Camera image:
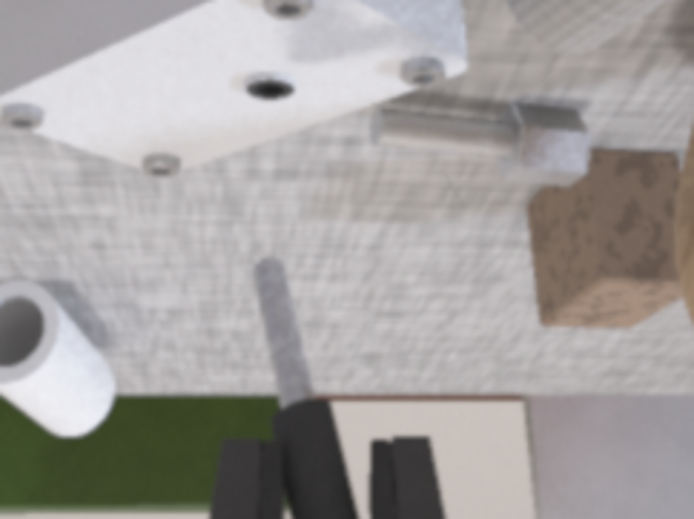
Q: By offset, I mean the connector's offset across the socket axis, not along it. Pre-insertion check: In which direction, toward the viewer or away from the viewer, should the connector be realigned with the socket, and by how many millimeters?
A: Away from the viewer, 7.0 mm
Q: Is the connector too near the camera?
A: Yes
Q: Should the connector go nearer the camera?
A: No
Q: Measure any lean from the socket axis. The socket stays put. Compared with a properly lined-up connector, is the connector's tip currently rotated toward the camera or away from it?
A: The tip is rotated 11° away from the camera.
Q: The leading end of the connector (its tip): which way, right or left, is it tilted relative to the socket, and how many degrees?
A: Left, 14°
